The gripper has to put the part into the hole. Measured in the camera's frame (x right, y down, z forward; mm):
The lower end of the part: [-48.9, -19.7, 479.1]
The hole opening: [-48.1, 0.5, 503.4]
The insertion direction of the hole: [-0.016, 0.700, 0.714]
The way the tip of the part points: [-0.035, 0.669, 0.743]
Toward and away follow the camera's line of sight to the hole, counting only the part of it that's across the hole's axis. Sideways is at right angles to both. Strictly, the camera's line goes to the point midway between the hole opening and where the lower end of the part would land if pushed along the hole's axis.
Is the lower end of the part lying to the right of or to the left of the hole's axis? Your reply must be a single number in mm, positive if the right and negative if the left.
-1.7

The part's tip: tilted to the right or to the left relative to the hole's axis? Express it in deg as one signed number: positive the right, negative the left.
-1

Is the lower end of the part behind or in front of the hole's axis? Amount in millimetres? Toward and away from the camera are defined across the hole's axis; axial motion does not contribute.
in front, 2.4 mm
